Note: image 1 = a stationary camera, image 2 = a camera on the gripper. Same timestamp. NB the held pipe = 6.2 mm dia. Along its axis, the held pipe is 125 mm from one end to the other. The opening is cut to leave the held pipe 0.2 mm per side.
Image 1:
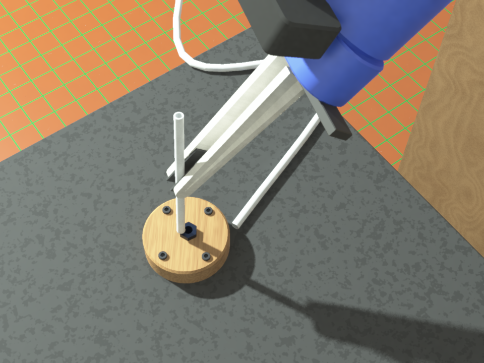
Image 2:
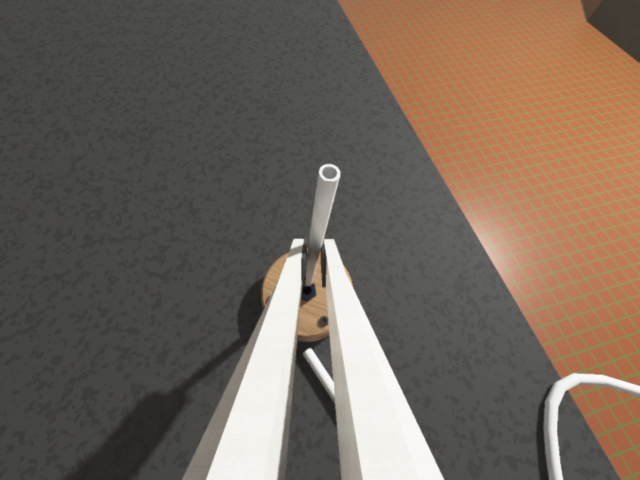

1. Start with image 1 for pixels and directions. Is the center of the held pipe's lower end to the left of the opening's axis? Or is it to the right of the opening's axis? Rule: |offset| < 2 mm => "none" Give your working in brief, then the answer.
Tip at (180, 230), opening at (188, 229)
Gap along the axis ≈ 2.2 mm
Pushed straight in, it lands at (181, 231)
Its miss has a component of 7.2 px left
Scale that way ≈ 1.36 px/mm
Offset = 7.2 / 1.36 = 5.3 mm
Answer: Left

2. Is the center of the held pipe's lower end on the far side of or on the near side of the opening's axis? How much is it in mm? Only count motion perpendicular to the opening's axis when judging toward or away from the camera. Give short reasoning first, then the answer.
Image 1: tip at (180, 230), opening at (188, 229)
Image 2: tip at (307, 281), opening at (306, 290)
Let g be the gap along the axis, d the offset away from image 1's camera, and s the offset to the right in image 1
s ≈ -5.3 mm
In image 1 it looks 0.3 mm out along the axis: 0.48 g + 0.88 d + 0.01 s = 0.3
In image 2 it looks 0.9 mm across the axis (right is positive): 0.95 d - 0.3 s = 0.9
Solving: g = 2.1 mm, d = -0.7 mm
Answer: Near side, 0.7 mm

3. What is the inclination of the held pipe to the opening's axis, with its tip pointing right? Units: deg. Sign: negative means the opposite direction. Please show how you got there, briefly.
Tip at (180, 230)
50 mm back along its center line: (180, 189)
If it were straight, that would be at (176, 195)
The difference has a component of 4.3 px right
At about 1.47 px/mm, that's 4.3 / 1.47 = 2.9 mm
Its tail end leans asin(2.9 / 50) = 3° that way, so its tip points left
Answer: -3

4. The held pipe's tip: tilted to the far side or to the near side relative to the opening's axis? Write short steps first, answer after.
If it were straight, the held pipe would be seen about 29° from end-on
It's seen about 33° from end-on
Its tail end leans 33 - 29 = 4° to the far side, so its tip points to the near side
Answer: Near side

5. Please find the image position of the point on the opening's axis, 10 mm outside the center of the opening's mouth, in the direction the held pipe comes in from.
(187, 223)

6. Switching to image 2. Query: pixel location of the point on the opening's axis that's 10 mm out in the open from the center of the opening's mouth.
(306, 285)

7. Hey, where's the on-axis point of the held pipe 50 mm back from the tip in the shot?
(312, 258)

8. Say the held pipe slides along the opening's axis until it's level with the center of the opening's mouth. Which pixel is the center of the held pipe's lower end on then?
(307, 282)

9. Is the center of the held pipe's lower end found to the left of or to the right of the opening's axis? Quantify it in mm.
Right, 0.8 mm

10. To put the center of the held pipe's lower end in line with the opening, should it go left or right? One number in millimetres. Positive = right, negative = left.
-0.8
